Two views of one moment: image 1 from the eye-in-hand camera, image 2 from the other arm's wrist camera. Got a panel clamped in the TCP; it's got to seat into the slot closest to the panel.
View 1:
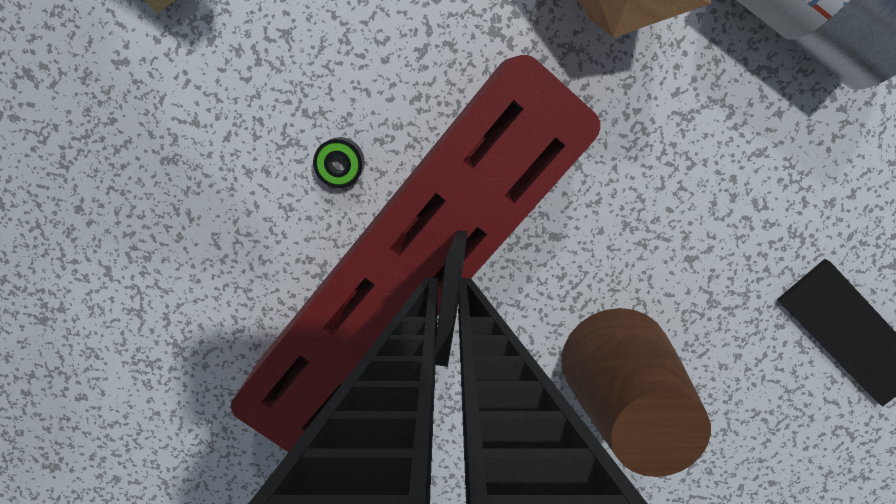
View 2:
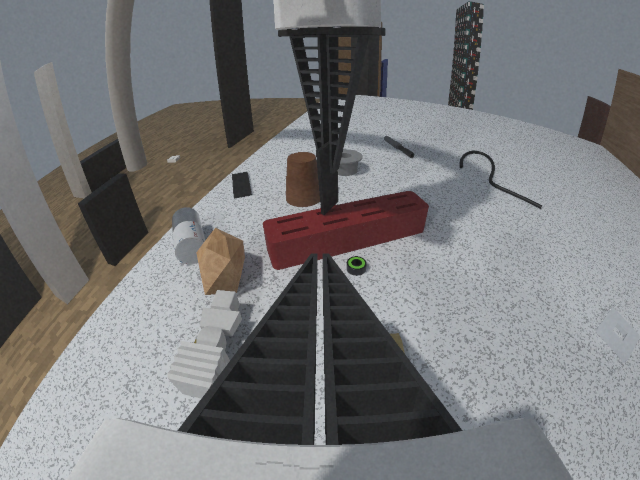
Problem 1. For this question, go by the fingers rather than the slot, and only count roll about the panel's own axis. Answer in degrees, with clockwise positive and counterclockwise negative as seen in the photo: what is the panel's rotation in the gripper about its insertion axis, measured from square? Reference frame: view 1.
+7°
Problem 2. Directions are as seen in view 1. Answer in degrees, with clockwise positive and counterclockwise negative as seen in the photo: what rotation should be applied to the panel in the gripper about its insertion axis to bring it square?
-7°
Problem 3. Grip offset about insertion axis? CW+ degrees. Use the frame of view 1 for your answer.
+7°
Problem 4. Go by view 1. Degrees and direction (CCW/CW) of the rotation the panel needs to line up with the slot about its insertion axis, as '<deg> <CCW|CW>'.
33 CW
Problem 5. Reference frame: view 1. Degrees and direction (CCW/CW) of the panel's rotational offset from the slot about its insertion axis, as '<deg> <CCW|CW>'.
33 CCW
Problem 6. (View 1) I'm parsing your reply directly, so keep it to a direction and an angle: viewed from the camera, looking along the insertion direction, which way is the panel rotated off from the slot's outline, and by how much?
counterclockwise 33°
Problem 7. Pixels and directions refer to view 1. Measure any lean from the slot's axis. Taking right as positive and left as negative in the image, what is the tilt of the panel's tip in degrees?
2°
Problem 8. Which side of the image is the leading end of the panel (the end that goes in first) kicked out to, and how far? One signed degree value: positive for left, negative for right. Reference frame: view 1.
-2°
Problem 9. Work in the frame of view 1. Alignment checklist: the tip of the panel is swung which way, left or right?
right
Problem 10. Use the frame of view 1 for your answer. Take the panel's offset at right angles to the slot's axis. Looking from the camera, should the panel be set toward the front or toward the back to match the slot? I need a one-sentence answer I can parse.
It should be set toward the front.
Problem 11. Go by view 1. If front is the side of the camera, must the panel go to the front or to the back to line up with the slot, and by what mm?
To the front, 2.0 mm.
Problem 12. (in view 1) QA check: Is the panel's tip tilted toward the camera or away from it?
The tip is tilted 10° away from the camera.
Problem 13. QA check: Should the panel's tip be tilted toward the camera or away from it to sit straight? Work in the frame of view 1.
The tip should be tilted 10° toward the camera.
